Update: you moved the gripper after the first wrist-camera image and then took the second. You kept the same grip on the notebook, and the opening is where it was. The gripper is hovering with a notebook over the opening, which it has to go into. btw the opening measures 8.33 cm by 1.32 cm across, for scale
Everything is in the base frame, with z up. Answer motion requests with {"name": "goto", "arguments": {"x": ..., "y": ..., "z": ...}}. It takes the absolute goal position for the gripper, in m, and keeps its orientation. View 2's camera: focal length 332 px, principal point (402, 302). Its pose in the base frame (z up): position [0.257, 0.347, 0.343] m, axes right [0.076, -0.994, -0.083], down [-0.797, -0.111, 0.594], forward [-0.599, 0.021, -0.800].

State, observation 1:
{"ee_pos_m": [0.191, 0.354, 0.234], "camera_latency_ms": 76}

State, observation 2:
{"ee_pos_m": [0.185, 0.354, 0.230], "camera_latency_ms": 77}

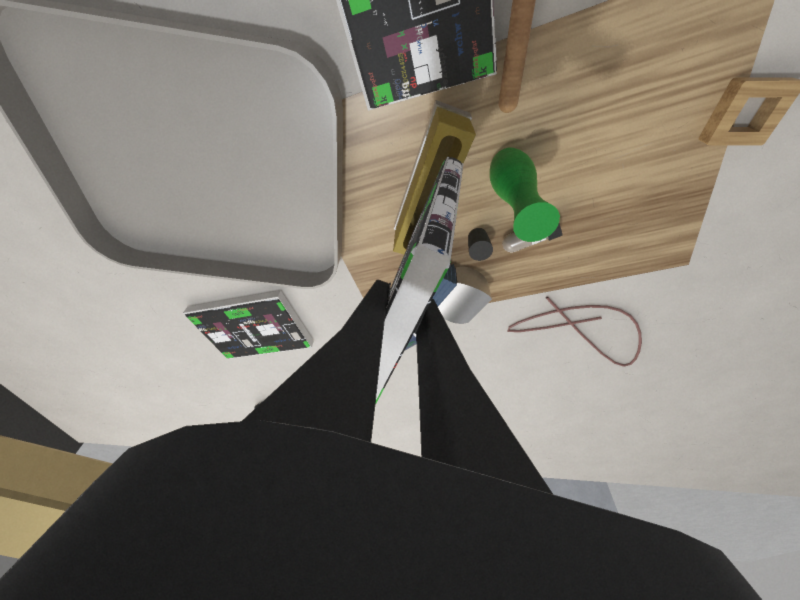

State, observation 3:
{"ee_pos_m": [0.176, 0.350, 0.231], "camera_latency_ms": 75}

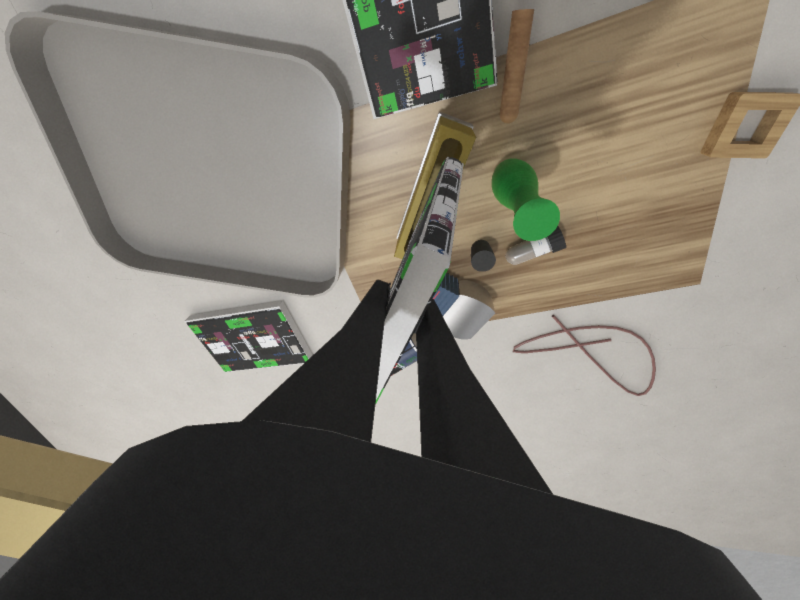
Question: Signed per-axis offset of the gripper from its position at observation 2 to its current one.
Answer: [-0.009, -0.004, 0.001]
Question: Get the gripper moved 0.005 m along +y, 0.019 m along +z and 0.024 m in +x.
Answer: {"name": "goto", "arguments": {"x": 0.200, "y": 0.355, "z": 0.250}}
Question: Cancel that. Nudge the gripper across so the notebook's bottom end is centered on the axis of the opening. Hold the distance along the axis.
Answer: {"name": "goto", "arguments": {"x": 0.180, "y": 0.349, "z": 0.231}}
